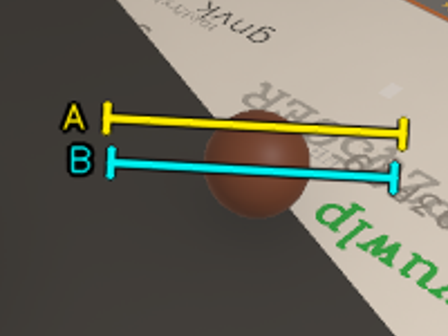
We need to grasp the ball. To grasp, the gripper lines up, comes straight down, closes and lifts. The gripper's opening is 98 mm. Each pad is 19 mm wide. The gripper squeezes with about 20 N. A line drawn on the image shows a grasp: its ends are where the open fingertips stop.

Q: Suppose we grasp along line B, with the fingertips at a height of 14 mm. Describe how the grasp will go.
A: It's held firmly, and lifts cleanly.
